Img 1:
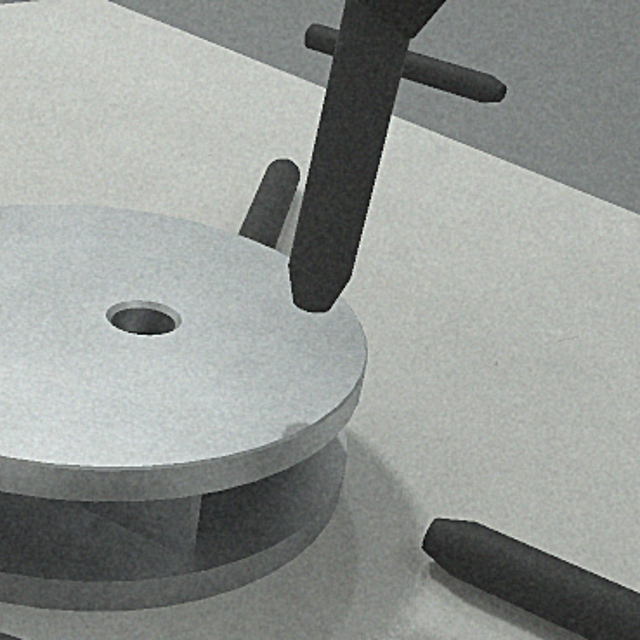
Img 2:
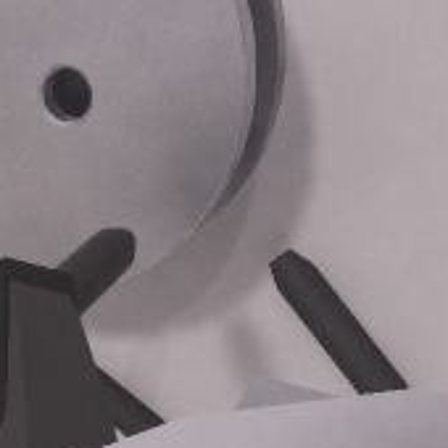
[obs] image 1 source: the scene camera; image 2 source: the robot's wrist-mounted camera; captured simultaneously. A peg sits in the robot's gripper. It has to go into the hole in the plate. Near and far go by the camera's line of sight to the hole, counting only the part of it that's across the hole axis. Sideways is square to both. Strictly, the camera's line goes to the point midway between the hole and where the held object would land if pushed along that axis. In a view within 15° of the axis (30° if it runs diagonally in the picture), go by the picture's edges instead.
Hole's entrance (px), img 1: (143, 317)
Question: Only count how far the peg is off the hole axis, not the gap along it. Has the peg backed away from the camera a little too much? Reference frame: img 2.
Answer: No
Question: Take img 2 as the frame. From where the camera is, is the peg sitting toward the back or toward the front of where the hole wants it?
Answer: front
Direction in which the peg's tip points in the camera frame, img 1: [-0.10, 0.84, 0.53]
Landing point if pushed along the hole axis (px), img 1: (297, 386)
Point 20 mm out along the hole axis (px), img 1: (154, 202)
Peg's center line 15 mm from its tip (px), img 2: (92, 269)
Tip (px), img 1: (311, 304)
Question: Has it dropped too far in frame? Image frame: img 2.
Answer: Yes
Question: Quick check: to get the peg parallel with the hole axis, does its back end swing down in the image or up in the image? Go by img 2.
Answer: Up
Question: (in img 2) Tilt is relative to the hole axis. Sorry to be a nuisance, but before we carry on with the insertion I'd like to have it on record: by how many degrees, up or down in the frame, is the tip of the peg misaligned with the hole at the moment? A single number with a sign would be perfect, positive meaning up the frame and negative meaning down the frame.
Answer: +3°
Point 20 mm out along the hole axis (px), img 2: (15, 117)
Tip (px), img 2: (122, 241)
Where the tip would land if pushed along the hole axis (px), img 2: (150, 220)
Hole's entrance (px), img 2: (64, 96)
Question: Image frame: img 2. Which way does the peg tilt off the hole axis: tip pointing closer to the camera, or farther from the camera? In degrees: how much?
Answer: Farther, 1 degree
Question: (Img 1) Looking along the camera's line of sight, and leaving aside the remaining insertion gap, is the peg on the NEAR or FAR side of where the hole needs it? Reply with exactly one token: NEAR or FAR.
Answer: NEAR
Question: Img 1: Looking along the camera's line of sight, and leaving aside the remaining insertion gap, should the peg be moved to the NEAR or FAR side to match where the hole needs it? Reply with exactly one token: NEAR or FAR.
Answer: FAR
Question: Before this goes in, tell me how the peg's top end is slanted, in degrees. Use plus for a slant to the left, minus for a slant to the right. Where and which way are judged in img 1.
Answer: -3°
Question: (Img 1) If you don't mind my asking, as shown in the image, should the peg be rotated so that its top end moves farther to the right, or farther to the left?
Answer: Its top end should move 3° farther to the left.
